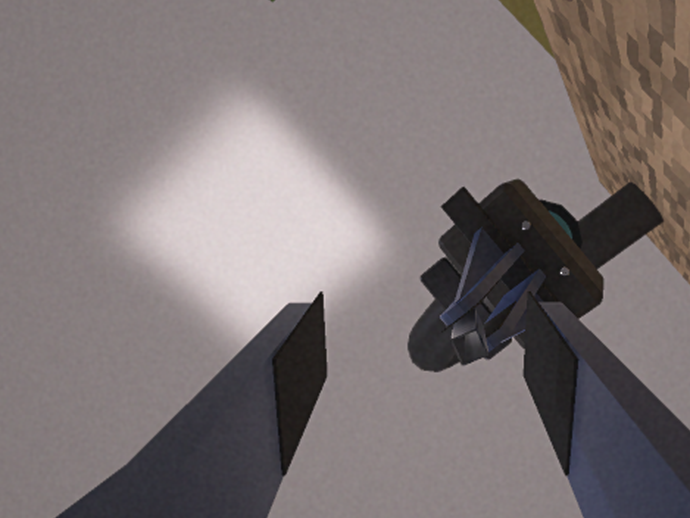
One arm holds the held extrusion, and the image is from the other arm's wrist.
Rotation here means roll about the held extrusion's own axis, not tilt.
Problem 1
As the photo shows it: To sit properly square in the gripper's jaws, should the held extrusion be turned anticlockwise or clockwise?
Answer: anticlockwise

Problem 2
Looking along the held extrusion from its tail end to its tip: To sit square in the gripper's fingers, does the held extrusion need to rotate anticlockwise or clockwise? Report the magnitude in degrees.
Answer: clockwise, 15°

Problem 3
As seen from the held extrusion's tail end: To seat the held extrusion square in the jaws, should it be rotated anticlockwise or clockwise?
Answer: clockwise

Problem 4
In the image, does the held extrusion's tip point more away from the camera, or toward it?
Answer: toward
